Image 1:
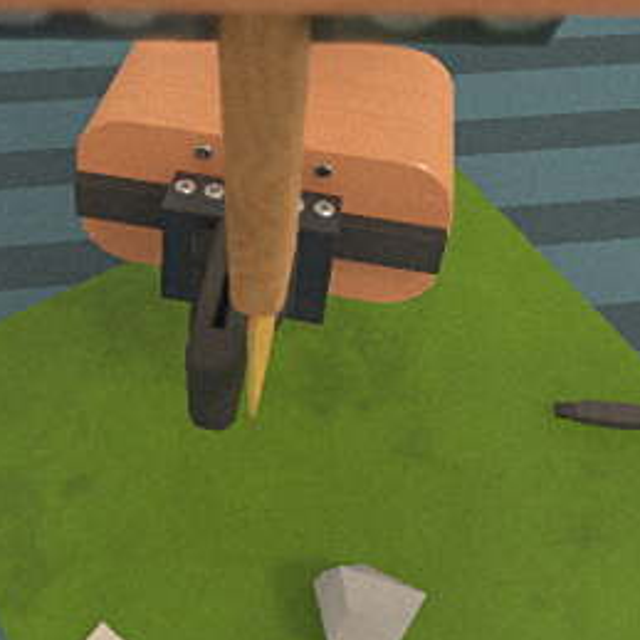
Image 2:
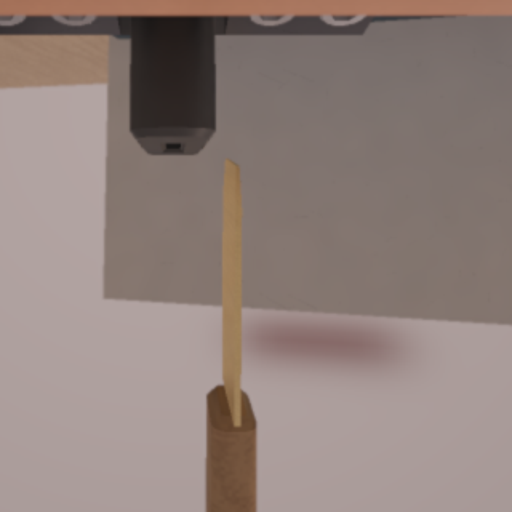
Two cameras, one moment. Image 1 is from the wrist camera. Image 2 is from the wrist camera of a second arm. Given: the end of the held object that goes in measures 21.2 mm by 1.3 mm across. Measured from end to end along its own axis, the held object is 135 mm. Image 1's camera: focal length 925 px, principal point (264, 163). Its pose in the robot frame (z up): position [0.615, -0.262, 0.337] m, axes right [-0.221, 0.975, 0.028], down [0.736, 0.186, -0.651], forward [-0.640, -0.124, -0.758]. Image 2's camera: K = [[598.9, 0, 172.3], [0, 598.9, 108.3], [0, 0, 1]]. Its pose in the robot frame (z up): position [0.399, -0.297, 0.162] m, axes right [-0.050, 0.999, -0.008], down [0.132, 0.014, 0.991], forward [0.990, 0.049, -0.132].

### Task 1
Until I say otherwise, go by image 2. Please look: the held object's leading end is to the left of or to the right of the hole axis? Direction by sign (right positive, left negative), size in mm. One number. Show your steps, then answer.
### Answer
Tip at (231, 161), hole at (173, 148)
Gap along the axis ≈ 1.3 mm
Pushed straight in, it lands at (231, 155)
Its miss has a component of 58.1 px right
Scale that way ≈ 5.36 px/mm
Offset = 58.1 / 5.36 = 10.8 mm
Final answer: 10.8
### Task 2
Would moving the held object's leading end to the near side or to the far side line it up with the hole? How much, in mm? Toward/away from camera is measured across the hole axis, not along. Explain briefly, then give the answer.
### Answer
Image 2: tip at (231, 161), hole at (173, 148)
Image 1: tip at (262, 377), hole at (227, 284)
Let g be the gap along the axis, d the offset away from image 2's camera, and s the offset to the right in image 2
s ≈ 10.8 mm
In image 2 it looks 2.8 mm out along the axis: 1.0 g + 0.07 d = 2.8
In image 1 it looks -19.6 mm out along the axis: 0.55 g - 0.83 d - 0.11 s = -19.6
Solving: g = 1.2 mm, d = 23.0 mm
Final answer: 23.0 mm to the near side
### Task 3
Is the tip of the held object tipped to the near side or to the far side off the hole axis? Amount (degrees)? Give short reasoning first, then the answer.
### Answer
Tip at (231, 161)
50 mm back along its center line: (230, 406)
If it were straight, that would be at (235, 420)
The difference has a component of 11.4 px to the far side
At about 1.87 px/mm, that's 11.4 / 1.87 = 6.1 mm
Its tail end leans asin(6.1 / 50) = 7° that way, so its tip points to the near side
Final answer: 7 deg to the near side
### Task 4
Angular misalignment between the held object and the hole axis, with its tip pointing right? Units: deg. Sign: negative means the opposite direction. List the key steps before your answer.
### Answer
Tip at (231, 161)
50 mm back along its center line: (230, 406)
If it were straight, that would be at (235, 420)
The difference has a component of 3.3 px left
At about 5.04 px/mm, that's 3.3 / 5.04 = 0.7 mm
Its tail end leans asin(0.7 / 50) = 1° that way, so its tip points right
Final answer: 1
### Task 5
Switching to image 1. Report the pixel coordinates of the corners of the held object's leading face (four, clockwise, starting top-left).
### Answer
(269, 338), (271, 339), (255, 417), (252, 417)
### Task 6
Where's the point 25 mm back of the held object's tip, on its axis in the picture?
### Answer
(263, 329)
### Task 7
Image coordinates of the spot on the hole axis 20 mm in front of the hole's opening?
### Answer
(228, 233)
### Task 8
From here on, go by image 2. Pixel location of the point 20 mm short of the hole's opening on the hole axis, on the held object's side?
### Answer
(173, 270)
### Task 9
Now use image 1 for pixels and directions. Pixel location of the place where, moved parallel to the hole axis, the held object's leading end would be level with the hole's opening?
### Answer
(262, 379)
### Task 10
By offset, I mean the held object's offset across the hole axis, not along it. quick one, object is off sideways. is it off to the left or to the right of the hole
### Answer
to the right
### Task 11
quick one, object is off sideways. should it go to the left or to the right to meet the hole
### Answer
to the left
